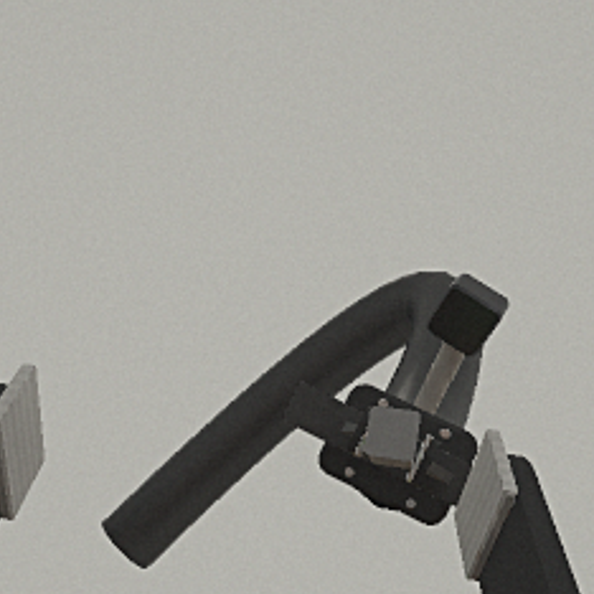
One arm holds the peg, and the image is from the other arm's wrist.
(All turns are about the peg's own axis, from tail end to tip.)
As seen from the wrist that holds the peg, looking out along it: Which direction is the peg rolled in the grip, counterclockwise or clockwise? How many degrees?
Clockwise, 17.8 degrees
